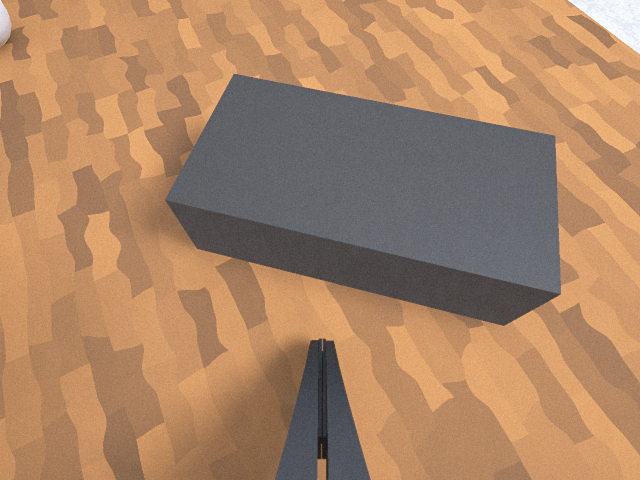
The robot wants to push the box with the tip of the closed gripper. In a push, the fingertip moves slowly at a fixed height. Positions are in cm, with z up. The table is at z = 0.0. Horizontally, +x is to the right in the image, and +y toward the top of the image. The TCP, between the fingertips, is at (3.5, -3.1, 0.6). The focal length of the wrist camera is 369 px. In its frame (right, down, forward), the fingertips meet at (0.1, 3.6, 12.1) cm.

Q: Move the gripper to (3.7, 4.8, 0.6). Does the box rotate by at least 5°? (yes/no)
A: yes
